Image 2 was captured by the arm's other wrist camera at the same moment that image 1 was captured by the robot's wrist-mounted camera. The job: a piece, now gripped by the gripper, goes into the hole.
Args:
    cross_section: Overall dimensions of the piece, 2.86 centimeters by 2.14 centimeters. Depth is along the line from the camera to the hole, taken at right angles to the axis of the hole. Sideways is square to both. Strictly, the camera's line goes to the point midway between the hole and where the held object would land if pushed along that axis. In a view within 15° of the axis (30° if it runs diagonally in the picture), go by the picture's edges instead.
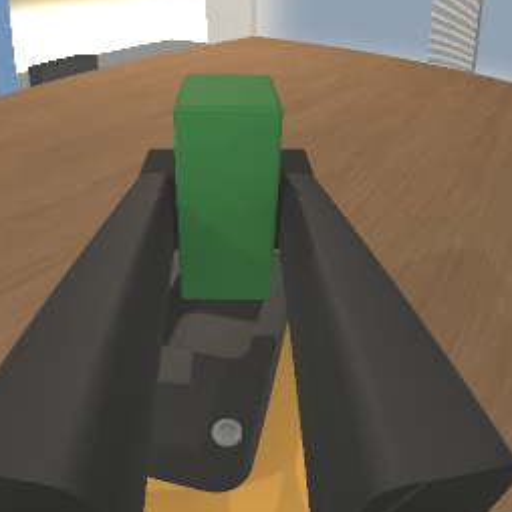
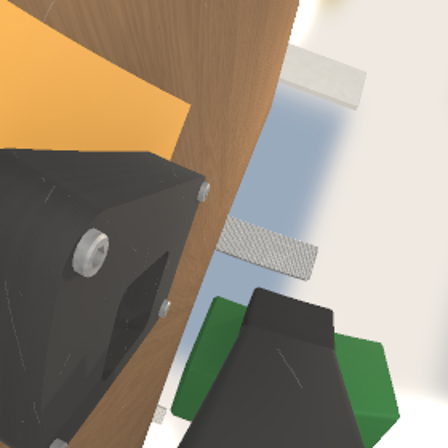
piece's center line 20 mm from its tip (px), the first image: (226, 199)
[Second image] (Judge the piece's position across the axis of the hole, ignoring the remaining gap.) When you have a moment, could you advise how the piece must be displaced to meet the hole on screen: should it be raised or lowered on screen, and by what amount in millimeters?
Raised, 4.1 mm
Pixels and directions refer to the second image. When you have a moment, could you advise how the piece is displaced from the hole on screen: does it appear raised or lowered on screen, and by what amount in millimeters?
Lowered, 4.1 mm
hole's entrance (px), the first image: (210, 308)
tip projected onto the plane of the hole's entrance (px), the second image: (132, 327)
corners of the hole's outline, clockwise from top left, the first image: (183, 266), (270, 278), (245, 361), (141, 340)
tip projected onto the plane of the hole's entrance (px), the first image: (225, 311)
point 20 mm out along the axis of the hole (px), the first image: (208, 249)
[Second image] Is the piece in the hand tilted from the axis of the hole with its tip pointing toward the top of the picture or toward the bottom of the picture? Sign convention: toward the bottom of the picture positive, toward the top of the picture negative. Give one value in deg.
-1
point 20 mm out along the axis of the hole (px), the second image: (214, 344)
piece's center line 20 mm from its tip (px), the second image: (271, 379)
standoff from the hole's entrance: 15.5 mm
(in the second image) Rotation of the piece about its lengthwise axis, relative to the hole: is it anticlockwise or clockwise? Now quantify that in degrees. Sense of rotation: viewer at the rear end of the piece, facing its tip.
14 degrees anticlockwise
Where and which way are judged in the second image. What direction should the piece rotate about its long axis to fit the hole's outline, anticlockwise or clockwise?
clockwise
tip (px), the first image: (225, 267)
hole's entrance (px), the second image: (137, 312)
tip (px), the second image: (192, 352)
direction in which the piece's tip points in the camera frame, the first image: [-0.01, 0.88, 0.47]
